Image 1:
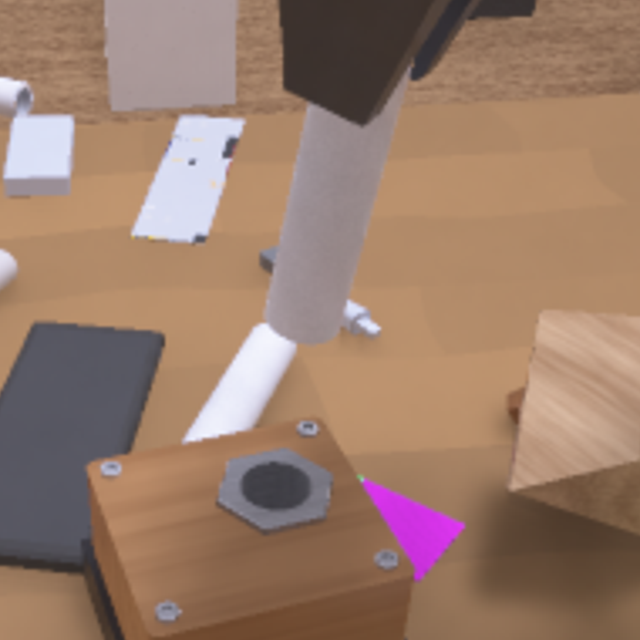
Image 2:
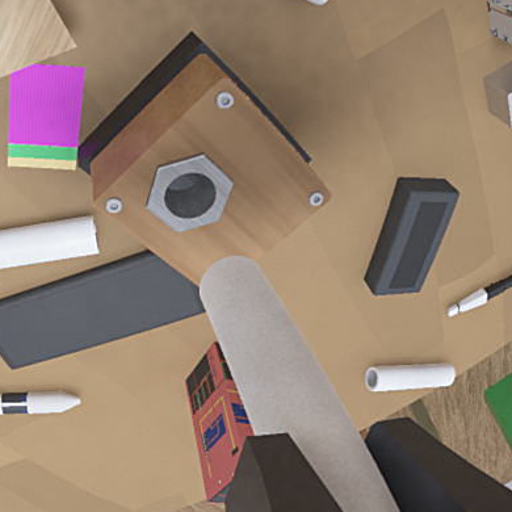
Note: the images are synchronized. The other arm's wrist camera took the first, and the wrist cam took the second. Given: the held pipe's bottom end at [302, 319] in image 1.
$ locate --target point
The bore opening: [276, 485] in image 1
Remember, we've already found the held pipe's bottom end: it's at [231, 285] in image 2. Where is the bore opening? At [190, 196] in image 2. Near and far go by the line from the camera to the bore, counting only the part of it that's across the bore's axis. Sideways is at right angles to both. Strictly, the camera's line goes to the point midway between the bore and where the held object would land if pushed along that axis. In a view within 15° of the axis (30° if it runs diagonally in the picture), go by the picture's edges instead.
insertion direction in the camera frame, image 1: [0.00, 0.75, 0.66]
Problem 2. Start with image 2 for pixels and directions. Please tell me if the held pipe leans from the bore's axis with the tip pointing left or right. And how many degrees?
left, 5 deg
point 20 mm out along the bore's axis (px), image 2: [204, 231]
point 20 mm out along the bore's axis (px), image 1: [279, 420]
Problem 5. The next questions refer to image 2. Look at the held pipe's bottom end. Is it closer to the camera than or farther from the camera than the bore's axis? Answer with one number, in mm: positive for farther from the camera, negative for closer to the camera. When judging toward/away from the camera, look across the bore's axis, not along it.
-3.9
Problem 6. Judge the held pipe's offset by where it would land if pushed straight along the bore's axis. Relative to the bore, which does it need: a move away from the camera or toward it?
away
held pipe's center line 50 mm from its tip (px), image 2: [307, 439]
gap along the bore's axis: 49.3 mm
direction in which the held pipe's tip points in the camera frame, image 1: [-0.13, 0.68, 0.72]
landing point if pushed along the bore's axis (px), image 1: [291, 492]
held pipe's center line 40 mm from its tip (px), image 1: [342, 153]
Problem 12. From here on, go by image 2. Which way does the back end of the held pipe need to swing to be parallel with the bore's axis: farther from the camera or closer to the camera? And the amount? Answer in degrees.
farther, 8 deg
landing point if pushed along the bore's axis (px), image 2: [192, 184]
